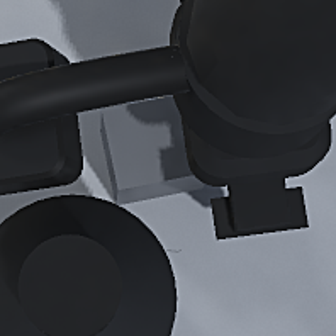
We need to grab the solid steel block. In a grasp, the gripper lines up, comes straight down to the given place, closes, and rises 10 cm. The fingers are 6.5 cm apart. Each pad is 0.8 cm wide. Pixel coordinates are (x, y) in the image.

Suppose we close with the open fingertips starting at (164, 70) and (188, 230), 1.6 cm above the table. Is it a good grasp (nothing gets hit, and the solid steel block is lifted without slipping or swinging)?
Yes.
